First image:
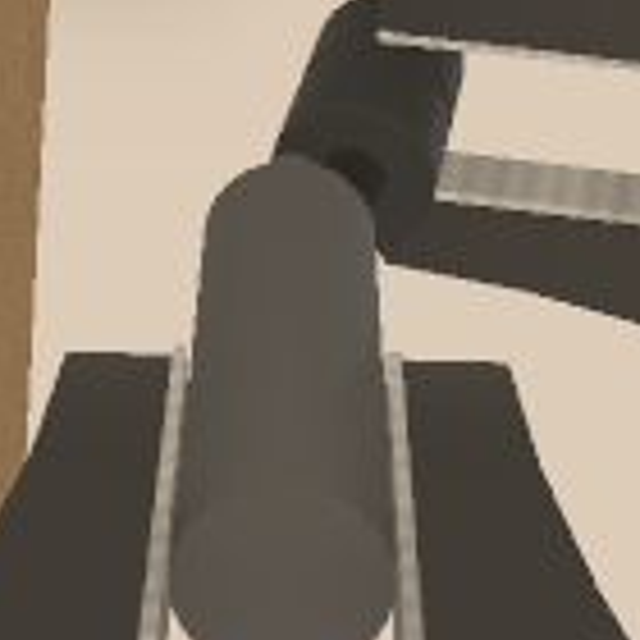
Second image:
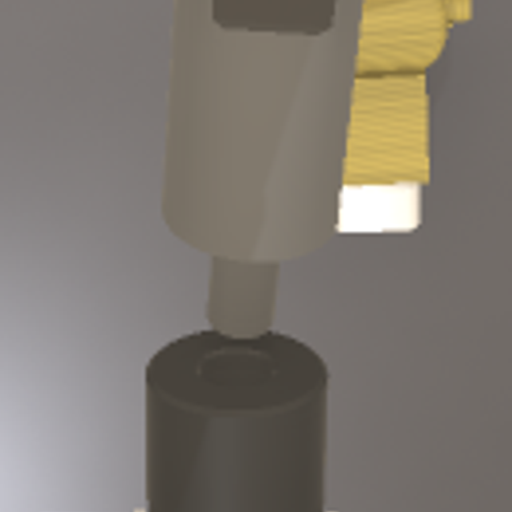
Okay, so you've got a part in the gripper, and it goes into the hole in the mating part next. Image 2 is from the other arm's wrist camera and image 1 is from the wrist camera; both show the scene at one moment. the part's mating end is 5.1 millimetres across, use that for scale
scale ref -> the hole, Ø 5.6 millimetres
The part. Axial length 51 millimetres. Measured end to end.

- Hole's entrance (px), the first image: (351, 180)
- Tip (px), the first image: (290, 182)
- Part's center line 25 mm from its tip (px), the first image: (287, 344)
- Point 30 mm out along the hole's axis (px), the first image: (280, 400)
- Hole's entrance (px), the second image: (236, 367)
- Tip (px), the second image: (240, 319)
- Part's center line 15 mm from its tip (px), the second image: (255, 148)
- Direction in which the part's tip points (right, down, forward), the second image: [-0.08, 0.88, 0.47]
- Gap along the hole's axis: 2 mm
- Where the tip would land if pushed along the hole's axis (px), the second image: (240, 338)
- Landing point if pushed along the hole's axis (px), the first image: (294, 172)

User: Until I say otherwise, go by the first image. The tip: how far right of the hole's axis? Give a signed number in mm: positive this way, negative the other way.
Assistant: -4

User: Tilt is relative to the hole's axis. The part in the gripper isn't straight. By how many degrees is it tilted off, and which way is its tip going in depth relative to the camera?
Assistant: 6°, tip away from the camera

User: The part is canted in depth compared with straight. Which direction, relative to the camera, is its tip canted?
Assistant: Away from the camera

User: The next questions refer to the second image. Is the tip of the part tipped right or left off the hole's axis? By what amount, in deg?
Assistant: 4° left
